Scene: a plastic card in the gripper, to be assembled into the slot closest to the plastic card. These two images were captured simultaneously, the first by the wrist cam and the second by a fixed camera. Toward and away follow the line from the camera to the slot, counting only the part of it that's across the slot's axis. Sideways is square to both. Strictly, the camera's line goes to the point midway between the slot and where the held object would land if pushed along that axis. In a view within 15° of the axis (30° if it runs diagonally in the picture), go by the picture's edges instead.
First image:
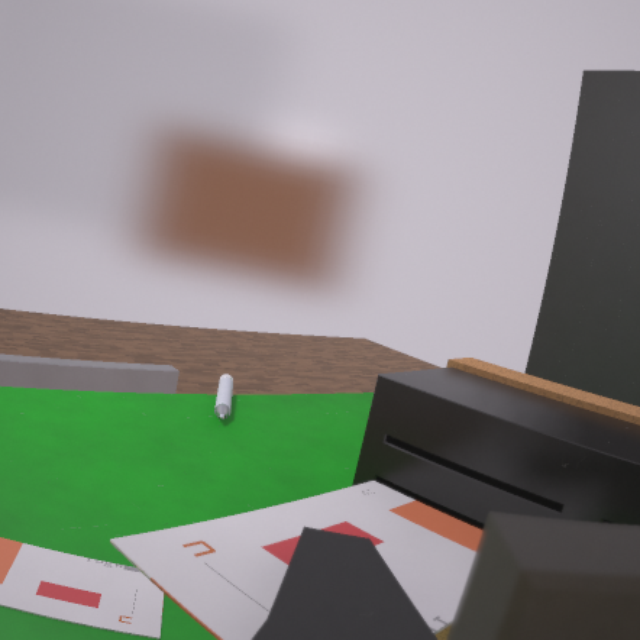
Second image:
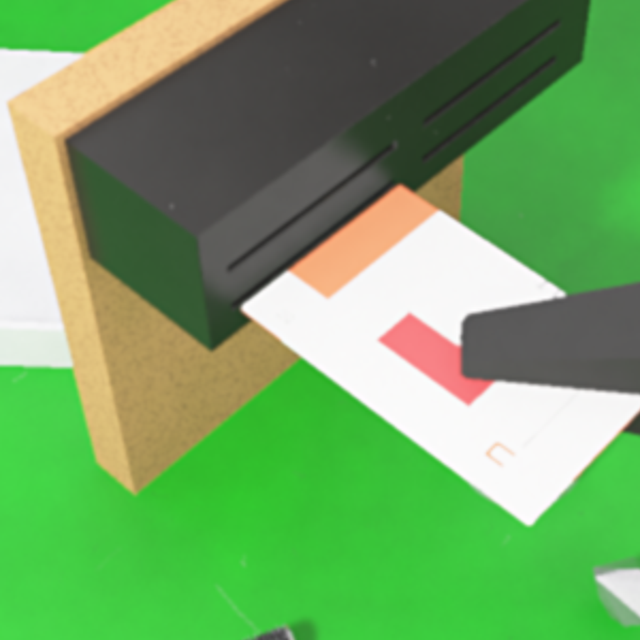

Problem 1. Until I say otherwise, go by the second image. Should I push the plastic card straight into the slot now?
Yes. It's lined up and straight, so slide it straight in.
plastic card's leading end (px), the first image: (452, 518)
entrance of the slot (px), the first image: (455, 516)
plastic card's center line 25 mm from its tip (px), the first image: (399, 541)
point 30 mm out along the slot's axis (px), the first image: (391, 545)
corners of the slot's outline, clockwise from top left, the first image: (377, 476), (545, 551), (543, 557), (375, 483)
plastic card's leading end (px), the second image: (323, 244)
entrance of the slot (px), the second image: (317, 241)
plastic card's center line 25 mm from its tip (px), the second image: (400, 298)
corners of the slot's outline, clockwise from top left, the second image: (234, 302), (393, 180), (393, 185), (234, 308)
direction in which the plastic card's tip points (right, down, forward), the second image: [-0.77, -0.50, 0.39]
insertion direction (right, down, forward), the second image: [-0.77, -0.50, 0.39]
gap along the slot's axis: 1.8 mm
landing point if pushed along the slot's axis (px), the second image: (318, 240)
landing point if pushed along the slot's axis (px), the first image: (455, 516)
